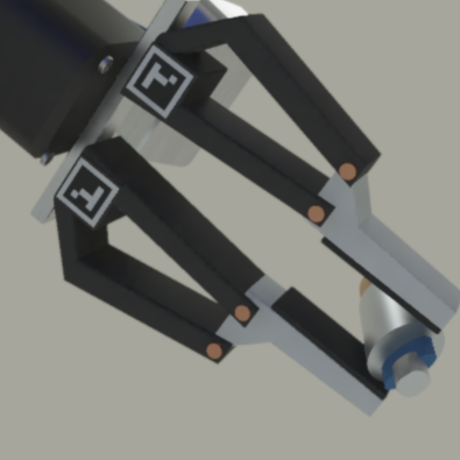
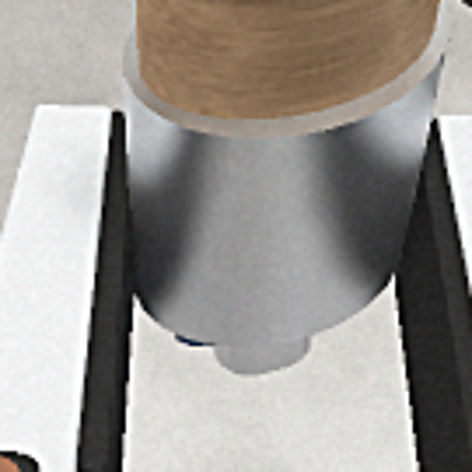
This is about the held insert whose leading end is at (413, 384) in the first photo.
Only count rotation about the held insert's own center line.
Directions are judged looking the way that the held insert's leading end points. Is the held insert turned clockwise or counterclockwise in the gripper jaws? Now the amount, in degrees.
18° counterclockwise

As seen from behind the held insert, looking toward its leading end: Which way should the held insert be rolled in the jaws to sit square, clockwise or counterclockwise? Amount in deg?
18° clockwise

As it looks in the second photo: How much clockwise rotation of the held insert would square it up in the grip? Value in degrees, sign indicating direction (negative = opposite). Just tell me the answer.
18
